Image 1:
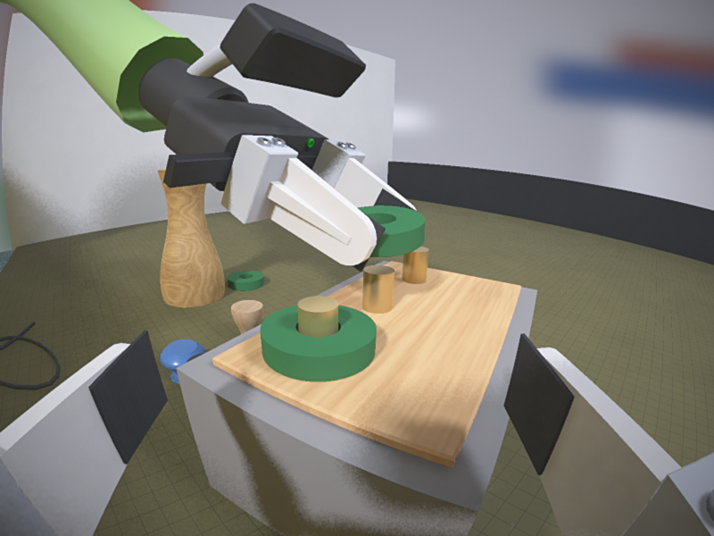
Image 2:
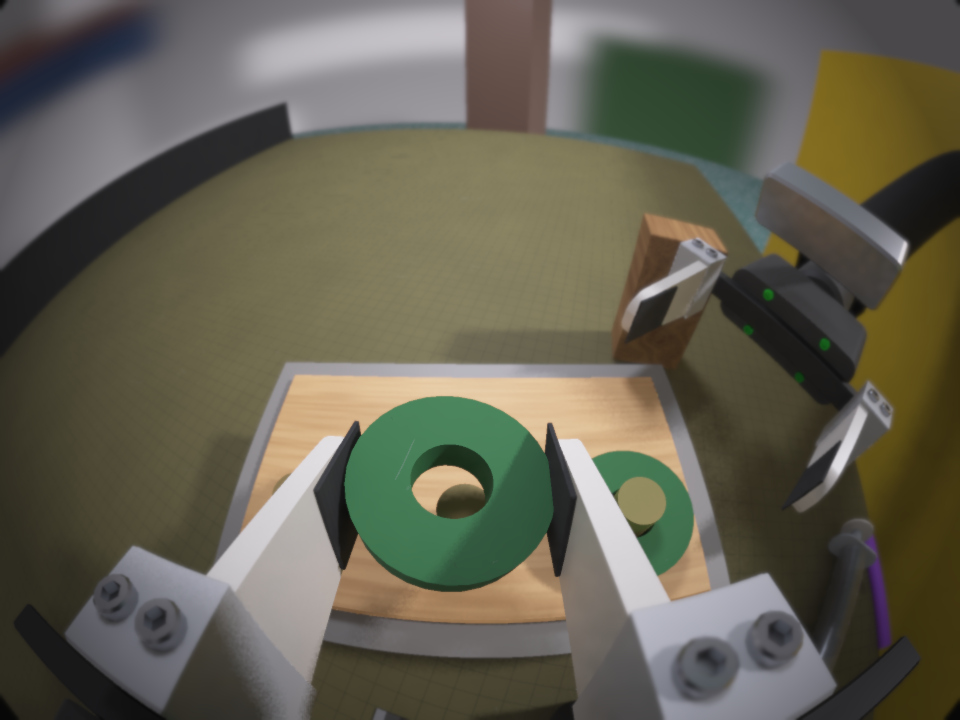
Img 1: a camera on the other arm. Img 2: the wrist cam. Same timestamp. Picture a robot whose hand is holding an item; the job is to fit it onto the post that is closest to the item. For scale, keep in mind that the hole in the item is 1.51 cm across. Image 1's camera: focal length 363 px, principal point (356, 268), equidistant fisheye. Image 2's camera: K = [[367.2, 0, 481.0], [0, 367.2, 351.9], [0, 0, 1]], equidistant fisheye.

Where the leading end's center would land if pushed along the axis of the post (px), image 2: (452, 517)
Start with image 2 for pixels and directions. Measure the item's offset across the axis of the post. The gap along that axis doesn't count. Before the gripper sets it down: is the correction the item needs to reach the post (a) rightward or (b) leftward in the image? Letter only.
a
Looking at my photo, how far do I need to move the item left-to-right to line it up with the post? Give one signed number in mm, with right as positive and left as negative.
+3.1 mm
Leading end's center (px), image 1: (378, 239)
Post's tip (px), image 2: (464, 508)
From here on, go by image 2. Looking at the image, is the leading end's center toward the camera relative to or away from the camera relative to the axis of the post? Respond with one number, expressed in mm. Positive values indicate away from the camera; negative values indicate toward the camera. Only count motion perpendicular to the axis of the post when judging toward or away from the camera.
-1.8
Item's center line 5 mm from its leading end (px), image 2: (450, 488)
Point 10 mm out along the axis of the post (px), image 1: (380, 246)
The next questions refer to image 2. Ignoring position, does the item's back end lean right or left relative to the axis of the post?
Right
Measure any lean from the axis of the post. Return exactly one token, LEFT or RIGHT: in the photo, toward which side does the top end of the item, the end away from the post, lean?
RIGHT
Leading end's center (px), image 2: (448, 498)
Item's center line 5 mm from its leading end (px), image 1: (378, 227)
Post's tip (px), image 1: (379, 269)
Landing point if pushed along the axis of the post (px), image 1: (377, 267)
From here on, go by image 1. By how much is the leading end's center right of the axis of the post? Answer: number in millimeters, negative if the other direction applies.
-1.0
